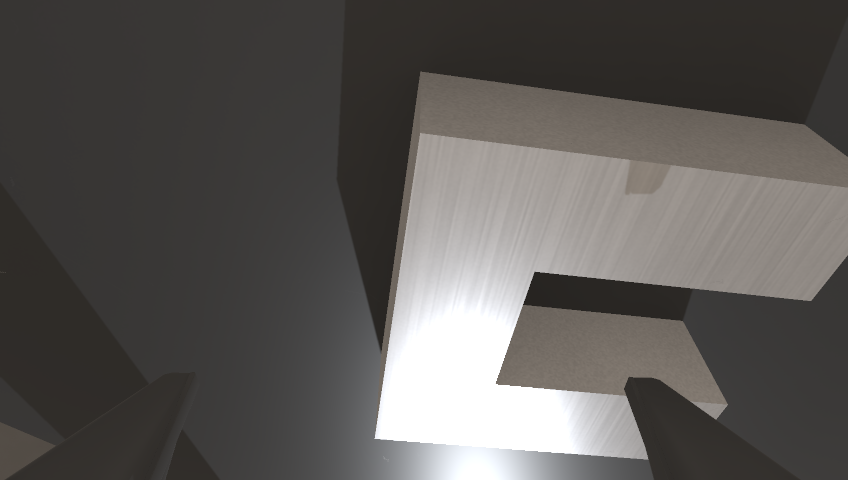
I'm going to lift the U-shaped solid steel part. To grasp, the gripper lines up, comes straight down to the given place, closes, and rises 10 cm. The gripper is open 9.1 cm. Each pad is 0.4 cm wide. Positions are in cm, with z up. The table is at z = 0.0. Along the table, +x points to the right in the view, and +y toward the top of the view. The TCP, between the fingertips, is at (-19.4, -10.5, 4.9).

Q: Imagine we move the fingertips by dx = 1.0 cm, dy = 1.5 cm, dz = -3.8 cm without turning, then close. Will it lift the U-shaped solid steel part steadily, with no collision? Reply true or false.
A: false

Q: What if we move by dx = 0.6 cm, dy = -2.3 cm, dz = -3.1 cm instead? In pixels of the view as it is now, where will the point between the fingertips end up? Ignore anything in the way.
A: (435, 343)
